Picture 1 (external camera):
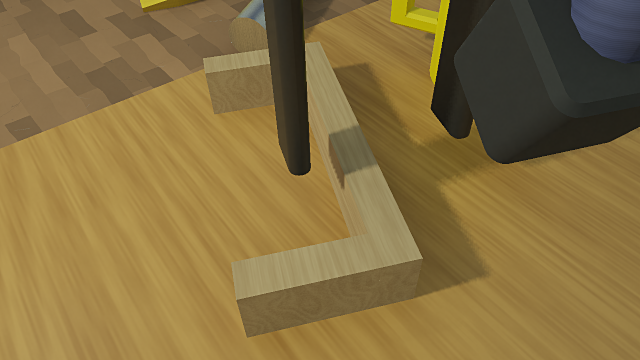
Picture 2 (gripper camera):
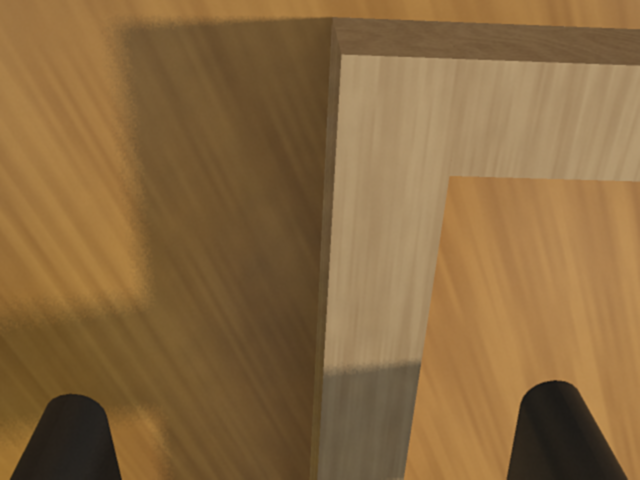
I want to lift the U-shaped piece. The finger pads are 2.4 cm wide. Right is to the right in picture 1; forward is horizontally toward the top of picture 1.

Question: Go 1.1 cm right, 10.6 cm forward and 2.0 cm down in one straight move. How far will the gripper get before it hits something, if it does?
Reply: About 4.0 cm
